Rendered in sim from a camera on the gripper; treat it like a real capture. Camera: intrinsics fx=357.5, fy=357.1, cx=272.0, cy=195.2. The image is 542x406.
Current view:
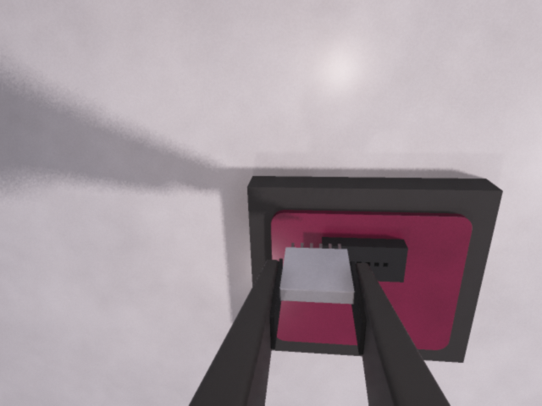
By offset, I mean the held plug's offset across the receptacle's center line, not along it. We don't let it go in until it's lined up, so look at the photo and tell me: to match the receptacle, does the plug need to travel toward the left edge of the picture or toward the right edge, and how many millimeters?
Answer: Toward the right edge, 17.2 mm

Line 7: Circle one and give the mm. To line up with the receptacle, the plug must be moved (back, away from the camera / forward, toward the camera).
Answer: Back, away from the camera, 15.3 mm
